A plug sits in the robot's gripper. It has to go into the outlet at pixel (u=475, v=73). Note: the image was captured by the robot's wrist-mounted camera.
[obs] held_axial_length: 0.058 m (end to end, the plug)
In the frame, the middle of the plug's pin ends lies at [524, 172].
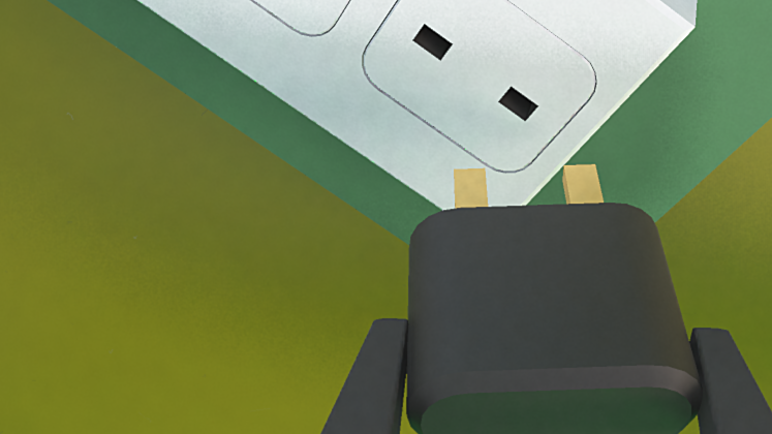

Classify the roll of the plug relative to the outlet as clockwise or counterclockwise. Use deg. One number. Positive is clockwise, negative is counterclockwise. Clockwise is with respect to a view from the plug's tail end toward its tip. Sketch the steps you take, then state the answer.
Across its tip, its midline runs from [453, 175] to [594, 170]
Matched to the outlet, that would run from [464, 144] to [579, 199]
So it's rolled about 33° counterclockwise
Answer: -33
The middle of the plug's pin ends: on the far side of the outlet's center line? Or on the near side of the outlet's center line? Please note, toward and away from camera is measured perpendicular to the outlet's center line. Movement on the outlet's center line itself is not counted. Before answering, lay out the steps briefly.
Tip at [524, 172], outlet at [475, 73]
Gap along the axis ≈ 13.8 mm
Pushed straight in, it lands at [535, 138]
Its miss has a component of 37.2 px to the far side
Scale that way ≈ 4.09 px/mm
Offset = 37.2 / 4.09 = 9.1 mm
Answer: far side
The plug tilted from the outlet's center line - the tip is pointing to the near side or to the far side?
near side
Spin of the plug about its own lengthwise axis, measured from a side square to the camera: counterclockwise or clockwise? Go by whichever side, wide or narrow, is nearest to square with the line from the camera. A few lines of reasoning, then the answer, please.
Across its tip, its midline runs from [453, 175] to [594, 170]
Square to the camera, that would run from [454, 181] to [594, 163]
So it's rolled about 7° clockwise
Answer: clockwise
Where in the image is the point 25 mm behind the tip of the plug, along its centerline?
[535, 262]
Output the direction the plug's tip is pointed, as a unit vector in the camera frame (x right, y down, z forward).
[-0.03, -0.66, 0.75]
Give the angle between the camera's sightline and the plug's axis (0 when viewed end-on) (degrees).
41
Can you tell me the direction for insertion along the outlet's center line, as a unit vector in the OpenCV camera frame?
[0.24, -0.55, 0.80]
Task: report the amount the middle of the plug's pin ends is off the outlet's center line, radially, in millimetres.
19.2
